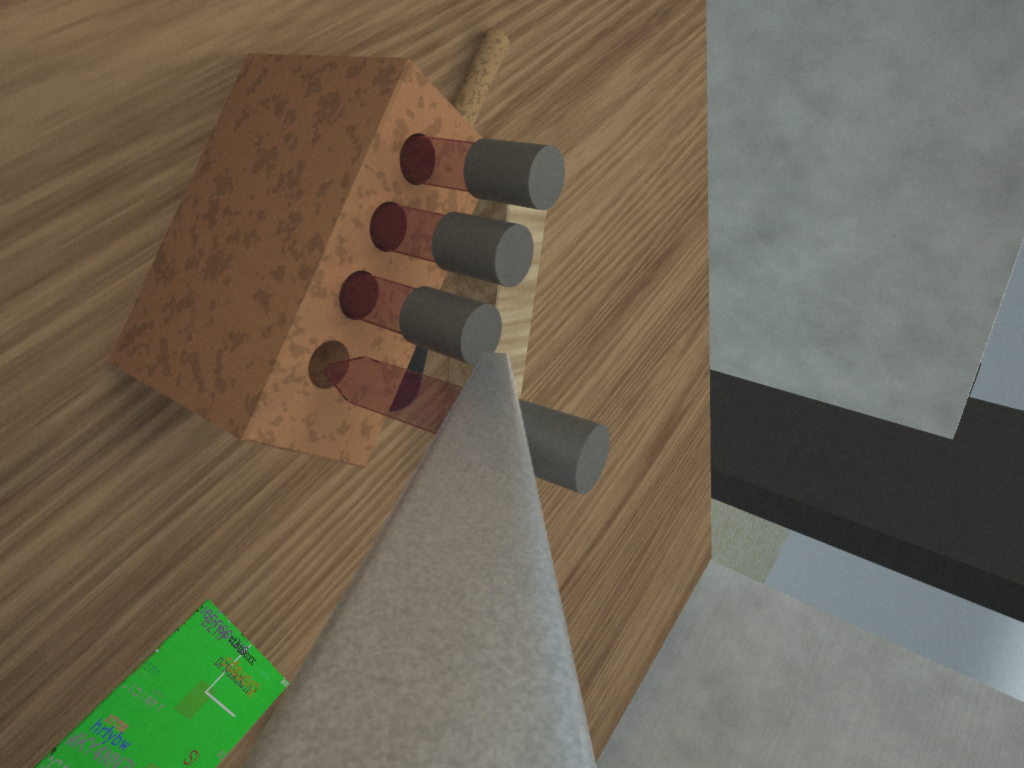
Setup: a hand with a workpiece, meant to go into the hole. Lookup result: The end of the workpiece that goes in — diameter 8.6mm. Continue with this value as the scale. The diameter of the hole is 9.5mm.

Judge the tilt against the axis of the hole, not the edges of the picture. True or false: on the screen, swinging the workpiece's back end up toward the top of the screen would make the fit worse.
True
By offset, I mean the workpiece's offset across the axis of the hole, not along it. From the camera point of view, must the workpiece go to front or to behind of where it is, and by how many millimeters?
To behind, 2 mm
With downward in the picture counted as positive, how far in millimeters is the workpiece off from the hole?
+1 mm
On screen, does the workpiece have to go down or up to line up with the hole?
Up
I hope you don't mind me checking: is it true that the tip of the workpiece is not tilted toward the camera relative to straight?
No
